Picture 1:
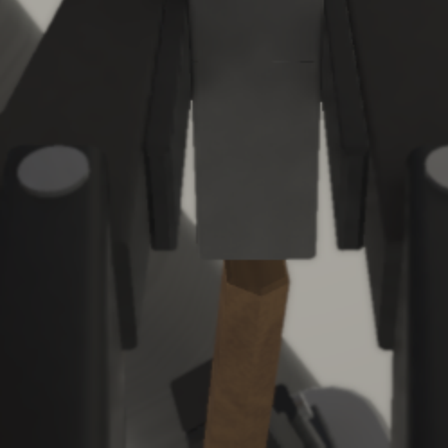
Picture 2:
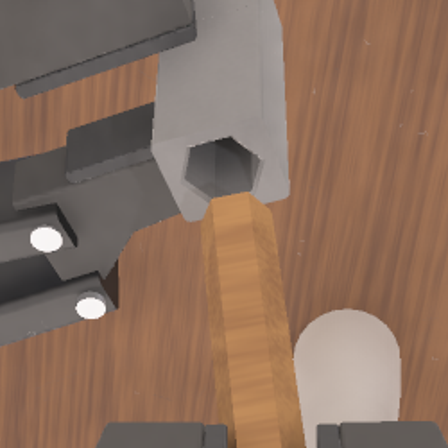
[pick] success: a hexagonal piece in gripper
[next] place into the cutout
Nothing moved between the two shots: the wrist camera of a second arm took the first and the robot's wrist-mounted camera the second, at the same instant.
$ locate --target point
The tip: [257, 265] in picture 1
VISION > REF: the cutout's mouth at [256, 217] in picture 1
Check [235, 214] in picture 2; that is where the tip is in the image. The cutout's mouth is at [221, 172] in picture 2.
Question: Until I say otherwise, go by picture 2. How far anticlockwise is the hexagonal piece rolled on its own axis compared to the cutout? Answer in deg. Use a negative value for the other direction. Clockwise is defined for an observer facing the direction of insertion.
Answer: -7
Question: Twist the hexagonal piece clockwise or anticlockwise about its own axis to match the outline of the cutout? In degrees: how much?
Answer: 7 deg anticlockwise
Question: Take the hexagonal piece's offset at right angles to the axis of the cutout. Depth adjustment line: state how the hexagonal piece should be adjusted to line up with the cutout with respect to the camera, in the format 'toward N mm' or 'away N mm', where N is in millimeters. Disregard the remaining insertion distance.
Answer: away 0.6 mm
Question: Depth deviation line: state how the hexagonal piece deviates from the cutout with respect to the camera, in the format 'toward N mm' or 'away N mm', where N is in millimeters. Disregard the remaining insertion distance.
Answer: toward 0.6 mm
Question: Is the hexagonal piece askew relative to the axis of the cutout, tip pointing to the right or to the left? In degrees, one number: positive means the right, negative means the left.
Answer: -5
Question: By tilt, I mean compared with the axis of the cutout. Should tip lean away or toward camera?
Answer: away
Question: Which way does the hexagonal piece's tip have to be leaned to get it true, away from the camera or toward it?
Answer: Away
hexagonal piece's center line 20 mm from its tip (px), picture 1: [242, 384]
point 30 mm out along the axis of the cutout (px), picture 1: [257, 415]
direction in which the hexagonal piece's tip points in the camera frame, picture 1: [0.09, -0.87, -0.48]
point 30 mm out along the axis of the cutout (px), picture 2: [218, 363]
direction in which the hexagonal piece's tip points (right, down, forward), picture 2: [-0.10, -0.85, 0.52]
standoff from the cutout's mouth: 8.2 mm
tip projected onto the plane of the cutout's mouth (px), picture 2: [235, 168]
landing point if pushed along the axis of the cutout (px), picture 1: [257, 207]
